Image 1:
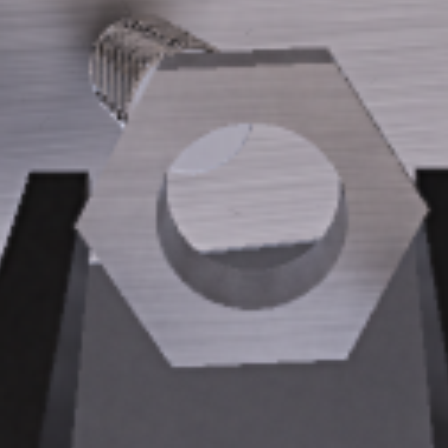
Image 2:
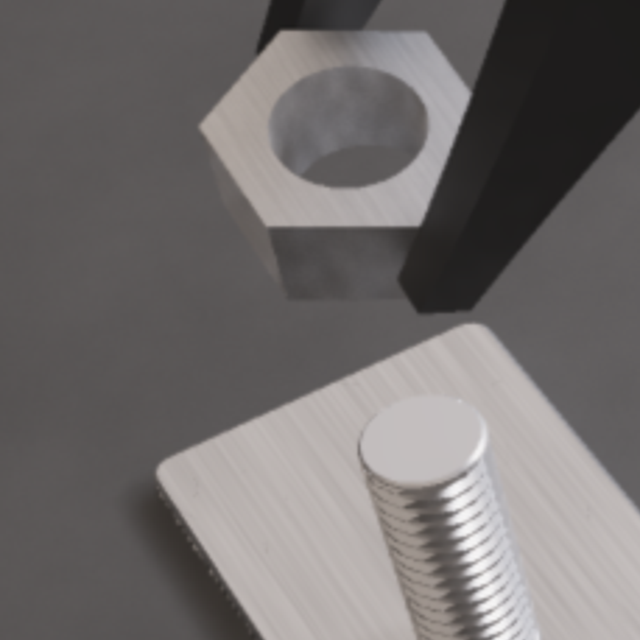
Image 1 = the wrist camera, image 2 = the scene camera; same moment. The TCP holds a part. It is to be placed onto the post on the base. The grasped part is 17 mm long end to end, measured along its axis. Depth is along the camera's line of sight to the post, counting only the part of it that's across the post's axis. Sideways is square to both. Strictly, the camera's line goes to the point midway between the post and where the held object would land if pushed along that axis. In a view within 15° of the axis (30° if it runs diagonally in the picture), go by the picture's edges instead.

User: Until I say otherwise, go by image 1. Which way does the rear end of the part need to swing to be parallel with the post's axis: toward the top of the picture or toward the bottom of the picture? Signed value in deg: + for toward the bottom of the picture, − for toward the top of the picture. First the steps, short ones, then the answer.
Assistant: Leading end at [253, 186]
10 mm back along its center line: [252, 204]
If it were straight, that would be at [273, 205]
The difference has a component of 1.5 px toward the top of the picture
At about 8.84 px/mm, that's 1.5 / 8.84 = 0.2 mm
Its rear end leans asin(0.2 / 10) = 1° that way, so its leading end points toward the bottom of the picture
=> 1
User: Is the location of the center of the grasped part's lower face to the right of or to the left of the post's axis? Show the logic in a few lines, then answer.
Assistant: Leading end at [253, 186], post at [193, 111]
Gap along the axis ≈ 48.7 mm
Pushed straight on, it lands at [181, 120]
Its miss has a component of 11.5 px to the left
Scale that way ≈ 6.66 px/mm
Offset = 11.5 / 6.66 = 1.7 mm
=> left
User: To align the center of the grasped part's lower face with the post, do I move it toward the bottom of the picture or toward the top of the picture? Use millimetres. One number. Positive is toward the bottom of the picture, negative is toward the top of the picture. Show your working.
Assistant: Leading end at [253, 186], post at [193, 111]
Gap along the axis ≈ 48.7 mm
Pushed straight on, it lands at [181, 120]
Its miss has a component of 8.6 px toward the bottom of the picture
Scale that way ≈ 6.61 px/mm
Offset = 8.6 / 6.61 = 1.3 mm
=> -1.3
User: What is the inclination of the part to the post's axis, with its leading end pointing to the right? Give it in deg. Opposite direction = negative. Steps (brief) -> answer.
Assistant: Leading end at [253, 186]
10 mm back along its center line: [252, 204]
If it were straight, that would be at [273, 205]
The difference has a component of 20.0 px to the left
At about 8.91 px/mm, that's 20.0 / 8.91 = 2.2 mm
Its rear end leans asin(2.2 / 10) = 13° that way, so its leading end points to the right
=> 13
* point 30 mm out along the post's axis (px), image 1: [234, 146]
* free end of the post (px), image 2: [421, 438]
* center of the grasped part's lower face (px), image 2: [366, 203]
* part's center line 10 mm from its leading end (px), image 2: [356, 159]
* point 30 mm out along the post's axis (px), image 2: [380, 297]
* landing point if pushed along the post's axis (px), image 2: [434, 441]
